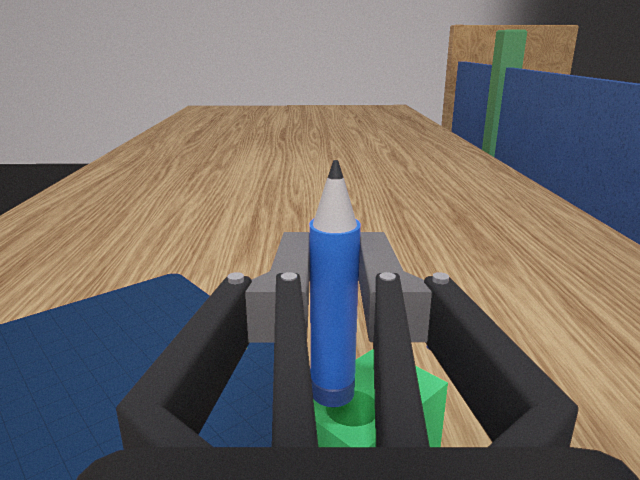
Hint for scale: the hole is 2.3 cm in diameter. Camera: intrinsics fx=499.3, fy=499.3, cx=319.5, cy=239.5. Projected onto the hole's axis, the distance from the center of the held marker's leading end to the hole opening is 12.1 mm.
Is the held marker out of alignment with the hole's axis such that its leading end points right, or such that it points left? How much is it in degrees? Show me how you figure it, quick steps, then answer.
Leading end at x=332, y=393
50 mm back along its center line: x=334, y=287
If it were straight, that would be at x=333, y=283
The difference has a component of 0.3 px right
At about 2.71 px/mm, that's 0.3 / 2.71 = 0.1 mm
Its top leans asin(0.1 / 50) = 0° that way
Answer: 0 degrees

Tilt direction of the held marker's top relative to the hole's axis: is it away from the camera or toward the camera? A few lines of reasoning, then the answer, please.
If it were straight, the held marker would be seen about 51° from end-on
It's seen about 48° from end-on
Its top leans 51 - 48 = 3° toward the camera, so its leading end points away from the camera
Answer: Toward

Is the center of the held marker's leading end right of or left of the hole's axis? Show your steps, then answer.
Leading end at x=332, y=393, hole at x=352, y=405
Gap along the axis ≈ 12.1 mm
Pushed straight in, it lands at x=332, y=417
Its miss has a component of 19.6 px left
Scale that way ≈ 2.36 px/mm
Offset = 19.6 / 2.36 = 8.3 mm
Answer: Left

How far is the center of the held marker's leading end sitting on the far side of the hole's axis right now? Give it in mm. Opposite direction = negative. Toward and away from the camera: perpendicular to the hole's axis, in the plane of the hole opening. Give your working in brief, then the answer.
Leading end at x=332, y=393, hole at x=352, y=405
Gap along the axis ≈ 12.1 mm
Pushed straight in, it lands at x=332, y=417
Its miss has a component of 12.4 px toward the camera
Scale that way ≈ 1.62 px/mm
Offset = 12.4 / 1.62 = 7.7 mm
Answer: -7.7

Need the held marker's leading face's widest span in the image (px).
39

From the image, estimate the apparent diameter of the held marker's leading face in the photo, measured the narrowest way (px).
27

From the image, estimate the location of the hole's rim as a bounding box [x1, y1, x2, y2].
[325, 388, 378, 424]

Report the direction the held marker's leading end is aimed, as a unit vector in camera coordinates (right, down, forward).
[0.00, 0.91, 0.42]

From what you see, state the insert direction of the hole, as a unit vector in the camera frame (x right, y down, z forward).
[0.00, 0.93, 0.37]
